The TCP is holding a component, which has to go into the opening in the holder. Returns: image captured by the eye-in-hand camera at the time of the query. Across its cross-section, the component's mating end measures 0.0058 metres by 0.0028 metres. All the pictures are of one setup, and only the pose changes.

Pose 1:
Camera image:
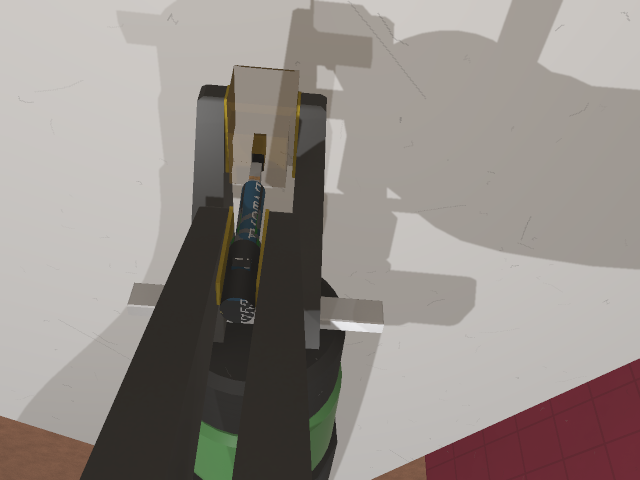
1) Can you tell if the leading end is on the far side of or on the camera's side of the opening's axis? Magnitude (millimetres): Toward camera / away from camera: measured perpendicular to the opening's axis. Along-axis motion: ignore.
0 mm
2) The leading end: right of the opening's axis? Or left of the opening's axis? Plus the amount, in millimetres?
0 mm
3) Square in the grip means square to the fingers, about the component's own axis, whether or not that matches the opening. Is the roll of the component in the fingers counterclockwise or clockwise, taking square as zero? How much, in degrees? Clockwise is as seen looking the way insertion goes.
0°
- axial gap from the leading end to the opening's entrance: 3 mm

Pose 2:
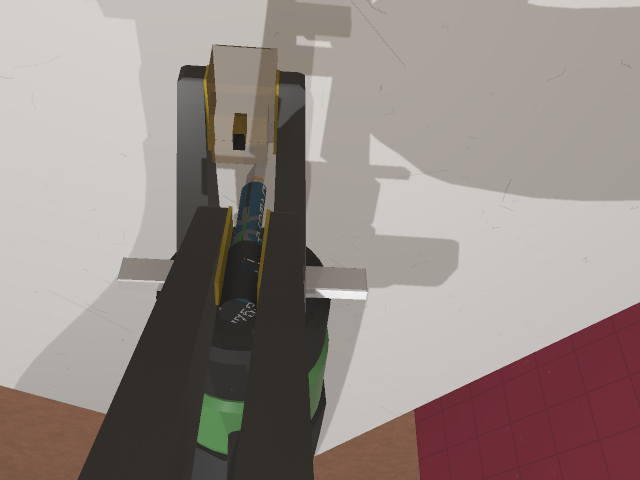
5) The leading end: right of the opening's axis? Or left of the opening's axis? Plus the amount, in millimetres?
5 mm right
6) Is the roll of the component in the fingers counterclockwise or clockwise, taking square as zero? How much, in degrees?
26° clockwise
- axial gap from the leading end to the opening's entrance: 10 mm

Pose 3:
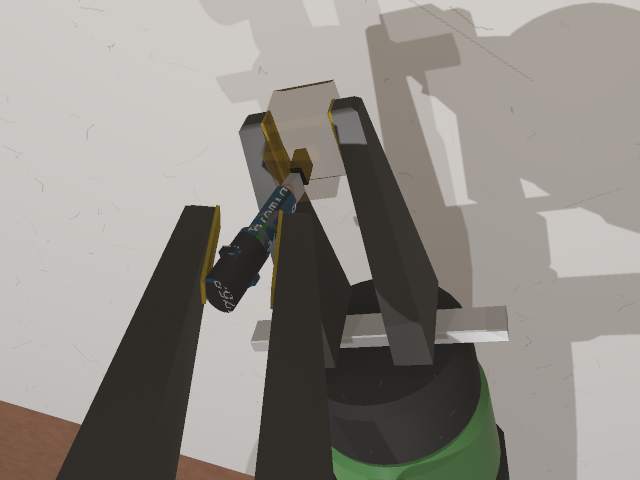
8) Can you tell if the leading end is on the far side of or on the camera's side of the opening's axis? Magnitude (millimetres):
0 mm
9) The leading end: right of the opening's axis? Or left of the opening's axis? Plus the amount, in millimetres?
0 mm
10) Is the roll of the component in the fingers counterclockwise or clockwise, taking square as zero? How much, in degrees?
21° counterclockwise
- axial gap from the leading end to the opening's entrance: 2 mm

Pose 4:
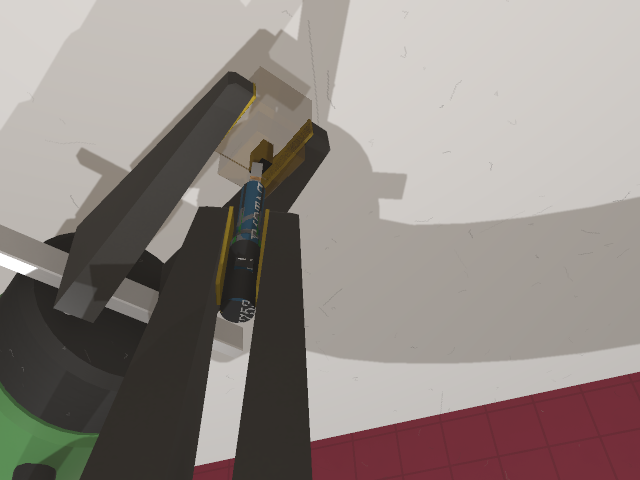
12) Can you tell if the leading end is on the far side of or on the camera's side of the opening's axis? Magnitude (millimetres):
1 mm to the camera's side
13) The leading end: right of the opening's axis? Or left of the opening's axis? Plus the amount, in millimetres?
1 mm left
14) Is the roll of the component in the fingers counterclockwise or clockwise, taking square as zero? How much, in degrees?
7° clockwise
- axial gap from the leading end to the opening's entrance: 2 mm
